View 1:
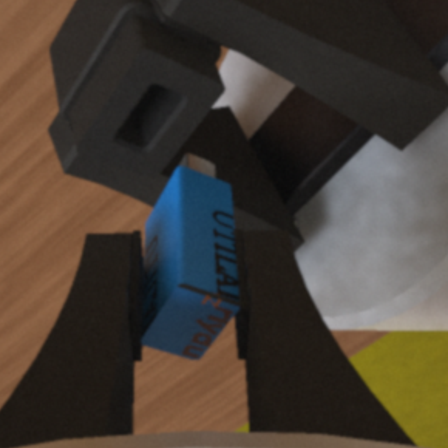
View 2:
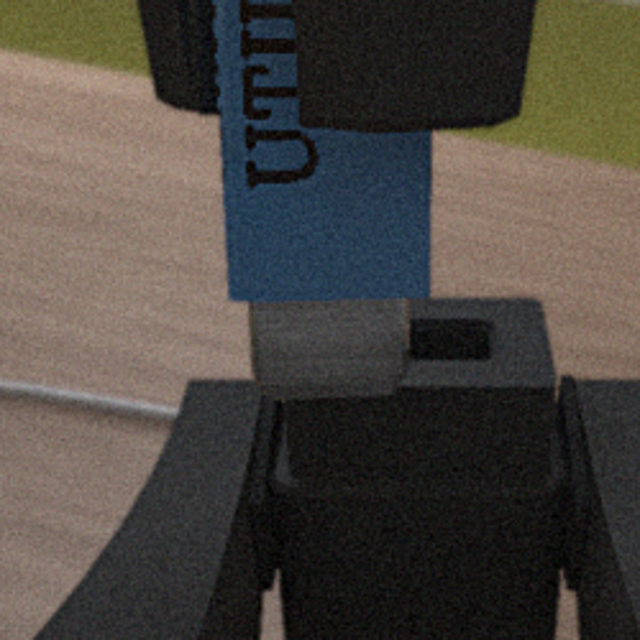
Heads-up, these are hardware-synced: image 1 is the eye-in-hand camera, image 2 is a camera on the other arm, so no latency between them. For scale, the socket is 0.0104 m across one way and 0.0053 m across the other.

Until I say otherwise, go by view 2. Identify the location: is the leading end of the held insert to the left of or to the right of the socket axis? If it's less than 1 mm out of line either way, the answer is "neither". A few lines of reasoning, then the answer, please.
Leading end at (328, 388), socket at (419, 339)
Gap along the axis ≈ 1.7 mm
Pushed straight in, it lands at (330, 410)
Its miss has a component of 91.2 px to the left
Scale that way ≈ 14.37 px/mm
Offset = 91.2 / 14.37 = 6.3 mm
Answer: left
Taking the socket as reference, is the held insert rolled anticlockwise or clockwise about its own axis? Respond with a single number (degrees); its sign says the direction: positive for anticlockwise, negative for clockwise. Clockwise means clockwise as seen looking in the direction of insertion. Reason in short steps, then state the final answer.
Across its leading end, its midline runs from (265, 391) to (391, 386)
Matched to the socket, that would run from (265, 388) to (392, 389)
So it's rolled about 8° anticlockwise
Answer: 8
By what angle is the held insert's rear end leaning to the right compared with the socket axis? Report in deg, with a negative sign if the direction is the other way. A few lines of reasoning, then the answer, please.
Leading end at (328, 388)
10 mm back along its center line: (325, 235)
If it were straight, that would be at (321, 246)
The difference has a component of 2.7 px to the right
At about 16.34 px/mm, that's 2.7 / 16.34 = 0.2 mm
Its rear end leans asin(0.2 / 10) = 1° that way, so its leading end points to the left
Answer: 1
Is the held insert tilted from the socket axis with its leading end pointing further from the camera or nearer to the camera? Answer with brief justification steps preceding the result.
If it were straight, the held insert would be seen about 60° from end-on
It's seen about 74° from end-on
Its rear end leans 74 - 60 = 14° further from the camera, so its leading end points nearer to the camera
Answer: nearer
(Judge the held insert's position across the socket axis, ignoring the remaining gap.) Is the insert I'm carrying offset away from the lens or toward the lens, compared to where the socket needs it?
It's offset toward the lens.
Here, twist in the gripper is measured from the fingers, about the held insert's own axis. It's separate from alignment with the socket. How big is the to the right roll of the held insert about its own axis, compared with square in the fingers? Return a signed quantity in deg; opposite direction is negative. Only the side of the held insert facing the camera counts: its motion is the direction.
-26
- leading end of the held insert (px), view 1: (186, 177)
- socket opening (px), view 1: (149, 119)
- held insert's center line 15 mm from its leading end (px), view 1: (188, 244)
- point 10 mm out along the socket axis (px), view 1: (163, 169)
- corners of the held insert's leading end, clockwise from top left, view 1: (186, 152), (210, 162), (186, 201), (163, 192)
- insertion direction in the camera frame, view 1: [-0.22, -0.79, 0.57]
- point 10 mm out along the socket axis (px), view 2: (419, 209)
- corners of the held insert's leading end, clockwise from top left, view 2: (264, 382), (387, 378), (395, 395), (266, 400)
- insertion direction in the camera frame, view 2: [0.00, 0.83, 0.56]
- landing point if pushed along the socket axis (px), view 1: (184, 170)
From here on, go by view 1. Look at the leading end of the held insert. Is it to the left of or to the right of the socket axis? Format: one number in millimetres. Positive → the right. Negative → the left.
2.8
